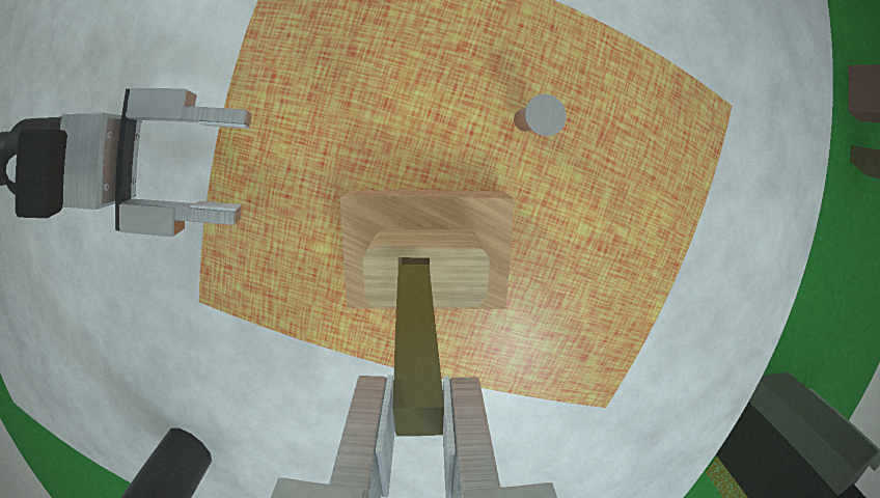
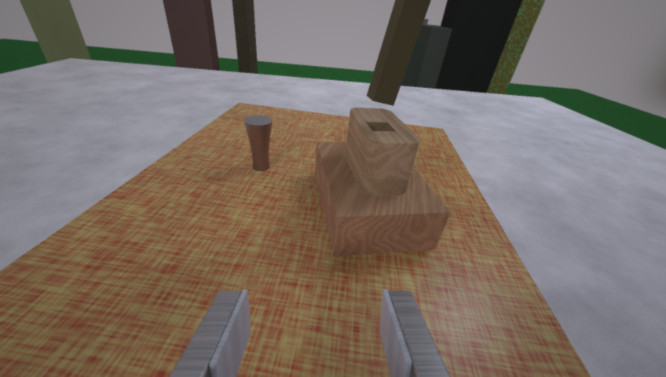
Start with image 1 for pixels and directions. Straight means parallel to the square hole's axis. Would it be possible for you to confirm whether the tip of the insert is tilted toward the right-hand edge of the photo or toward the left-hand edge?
It is tilted toward the left-hand edge.

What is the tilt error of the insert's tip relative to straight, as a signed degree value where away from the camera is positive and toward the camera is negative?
-9°

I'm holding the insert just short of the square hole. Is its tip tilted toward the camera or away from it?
Toward the camera.

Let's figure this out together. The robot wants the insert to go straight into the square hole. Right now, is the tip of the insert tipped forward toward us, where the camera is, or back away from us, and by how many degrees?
Forward toward us, 9 degrees.

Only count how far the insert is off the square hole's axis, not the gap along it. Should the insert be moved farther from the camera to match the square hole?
Yes
